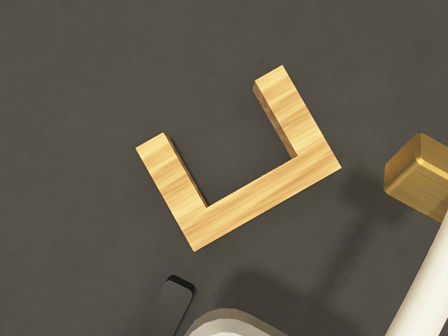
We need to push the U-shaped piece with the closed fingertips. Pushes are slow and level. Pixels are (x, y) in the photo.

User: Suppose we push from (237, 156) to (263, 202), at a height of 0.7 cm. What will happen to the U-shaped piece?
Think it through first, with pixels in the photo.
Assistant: In the photo, it goes mostly down.
The center of mass is at (244, 170).
The push's line passes through the center of mass.
Pushing down, through the center of mass, slides it with almost no turn.
Answer: It slides along with almost no turn.
